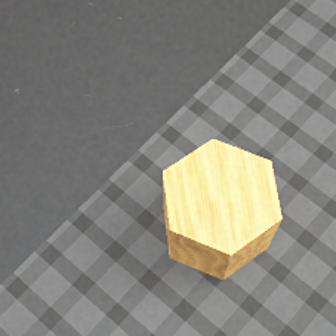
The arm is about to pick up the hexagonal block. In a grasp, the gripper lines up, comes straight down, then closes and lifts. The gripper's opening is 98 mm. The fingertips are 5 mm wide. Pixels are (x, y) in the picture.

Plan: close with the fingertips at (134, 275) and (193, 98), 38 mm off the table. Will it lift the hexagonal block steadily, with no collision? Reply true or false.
false
